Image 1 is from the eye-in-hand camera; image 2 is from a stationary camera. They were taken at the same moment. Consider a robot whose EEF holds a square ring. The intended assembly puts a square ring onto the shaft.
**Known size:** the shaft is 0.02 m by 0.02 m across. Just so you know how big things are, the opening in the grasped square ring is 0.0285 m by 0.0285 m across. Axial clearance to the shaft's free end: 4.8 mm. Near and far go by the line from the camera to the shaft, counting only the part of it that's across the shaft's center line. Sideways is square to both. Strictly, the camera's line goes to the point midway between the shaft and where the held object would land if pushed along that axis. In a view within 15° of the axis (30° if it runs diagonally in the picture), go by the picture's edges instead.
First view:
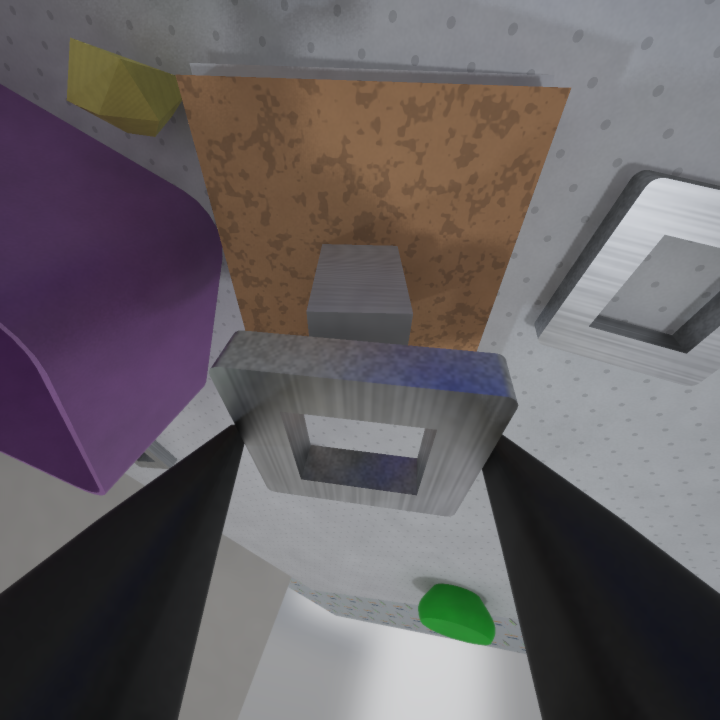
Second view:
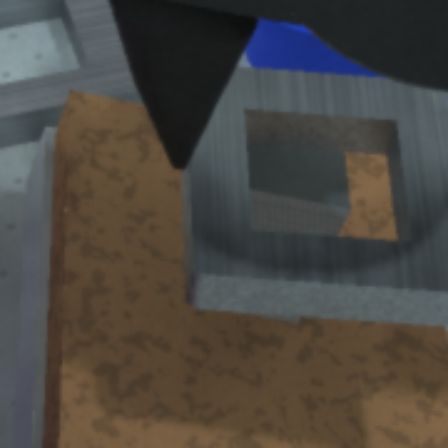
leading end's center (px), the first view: (363, 420)
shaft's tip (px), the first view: (358, 353)
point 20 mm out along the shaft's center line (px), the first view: (358, 434)
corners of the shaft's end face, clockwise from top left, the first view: (306, 311), (413, 313), (401, 387), (314, 385)
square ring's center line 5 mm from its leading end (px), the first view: (360, 439)
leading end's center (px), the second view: (317, 208)
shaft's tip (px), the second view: (296, 160)
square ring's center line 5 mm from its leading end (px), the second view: (321, 190)
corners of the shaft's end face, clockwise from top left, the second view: (243, 113), (343, 132), (350, 209), (247, 189)
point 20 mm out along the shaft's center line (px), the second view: (329, 85)
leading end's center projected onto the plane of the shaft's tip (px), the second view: (309, 226)
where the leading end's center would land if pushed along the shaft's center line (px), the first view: (363, 404)
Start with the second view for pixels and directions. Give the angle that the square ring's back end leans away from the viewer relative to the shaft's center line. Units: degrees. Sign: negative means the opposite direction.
-6
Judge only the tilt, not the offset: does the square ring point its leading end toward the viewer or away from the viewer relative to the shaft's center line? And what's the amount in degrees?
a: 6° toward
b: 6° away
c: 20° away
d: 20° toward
b
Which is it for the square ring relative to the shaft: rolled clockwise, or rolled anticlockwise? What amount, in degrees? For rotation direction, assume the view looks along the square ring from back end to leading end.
1° anticlockwise
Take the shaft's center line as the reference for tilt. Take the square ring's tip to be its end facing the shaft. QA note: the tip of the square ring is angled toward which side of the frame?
Right
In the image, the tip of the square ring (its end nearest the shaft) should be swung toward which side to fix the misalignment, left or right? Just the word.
left
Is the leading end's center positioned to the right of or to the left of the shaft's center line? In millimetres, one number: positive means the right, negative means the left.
7.0
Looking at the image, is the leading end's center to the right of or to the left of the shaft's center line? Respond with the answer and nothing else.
right
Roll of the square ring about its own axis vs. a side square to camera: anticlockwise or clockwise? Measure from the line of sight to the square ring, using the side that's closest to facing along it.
anticlockwise
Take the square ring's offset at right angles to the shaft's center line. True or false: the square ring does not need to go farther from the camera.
False
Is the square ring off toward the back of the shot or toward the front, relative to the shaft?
Toward the front
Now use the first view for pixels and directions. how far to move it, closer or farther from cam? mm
closer, 16.5 mm
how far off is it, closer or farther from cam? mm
farther, 16.5 mm
